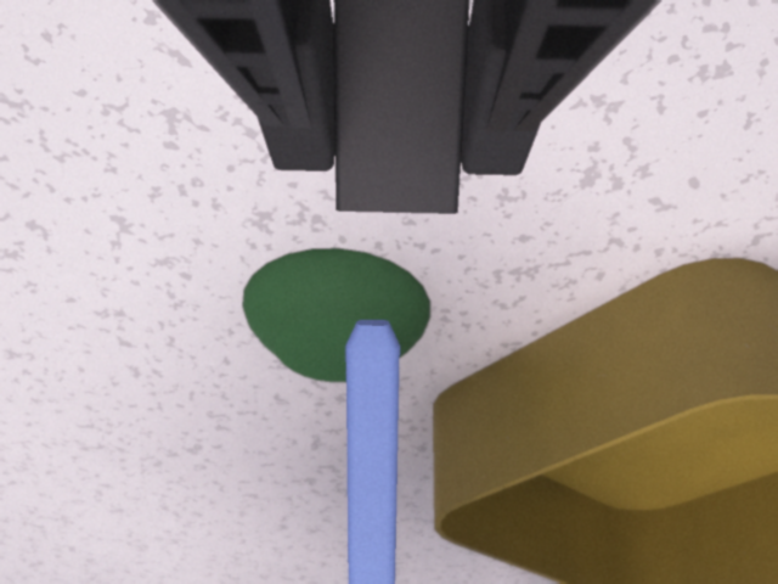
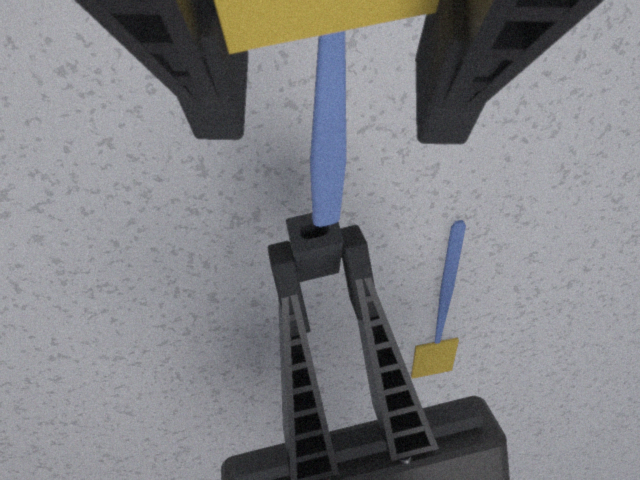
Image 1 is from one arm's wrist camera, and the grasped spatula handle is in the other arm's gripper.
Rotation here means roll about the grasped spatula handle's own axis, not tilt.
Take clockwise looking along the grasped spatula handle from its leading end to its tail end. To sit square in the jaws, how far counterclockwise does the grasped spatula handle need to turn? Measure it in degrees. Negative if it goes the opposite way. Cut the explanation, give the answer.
14

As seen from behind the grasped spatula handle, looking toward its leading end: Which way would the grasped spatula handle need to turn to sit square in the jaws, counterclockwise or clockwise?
Clockwise

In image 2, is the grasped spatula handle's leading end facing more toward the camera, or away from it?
Away

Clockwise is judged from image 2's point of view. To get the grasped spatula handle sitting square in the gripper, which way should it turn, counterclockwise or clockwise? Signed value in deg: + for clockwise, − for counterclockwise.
14

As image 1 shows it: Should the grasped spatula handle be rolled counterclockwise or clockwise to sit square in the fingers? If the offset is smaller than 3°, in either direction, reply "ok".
Counterclockwise
